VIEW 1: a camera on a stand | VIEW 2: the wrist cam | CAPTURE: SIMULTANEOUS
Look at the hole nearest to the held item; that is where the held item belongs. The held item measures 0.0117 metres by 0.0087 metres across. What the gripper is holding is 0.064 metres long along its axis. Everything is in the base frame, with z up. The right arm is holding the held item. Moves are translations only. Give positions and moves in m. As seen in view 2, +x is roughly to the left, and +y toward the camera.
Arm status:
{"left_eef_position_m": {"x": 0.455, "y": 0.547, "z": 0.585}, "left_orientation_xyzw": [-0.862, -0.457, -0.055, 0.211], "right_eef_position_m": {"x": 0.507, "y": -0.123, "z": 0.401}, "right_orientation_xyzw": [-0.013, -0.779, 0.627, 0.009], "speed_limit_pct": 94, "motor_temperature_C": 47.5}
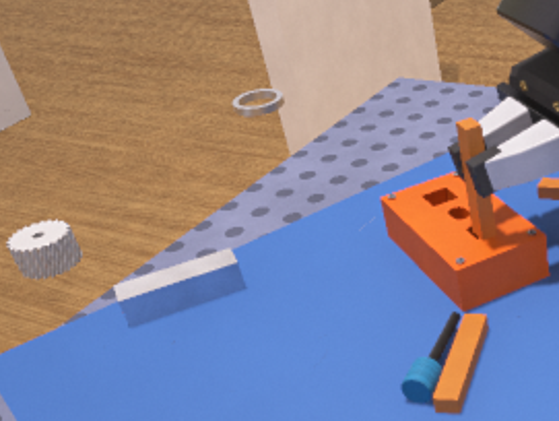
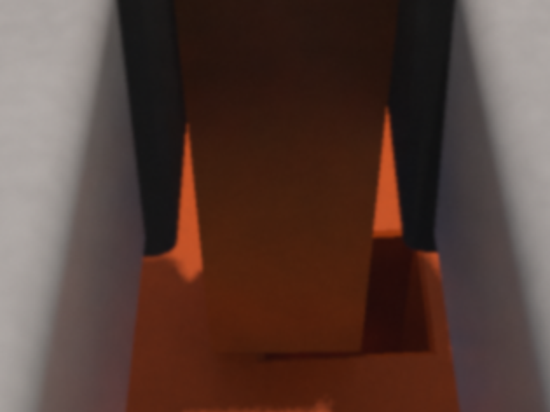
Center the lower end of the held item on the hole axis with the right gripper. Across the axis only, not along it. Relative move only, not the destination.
{"x": -0.005, "y": -0.001, "z": 0.000}

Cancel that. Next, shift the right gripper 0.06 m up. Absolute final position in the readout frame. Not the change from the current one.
{"x": 0.507, "y": -0.123, "z": 0.461}
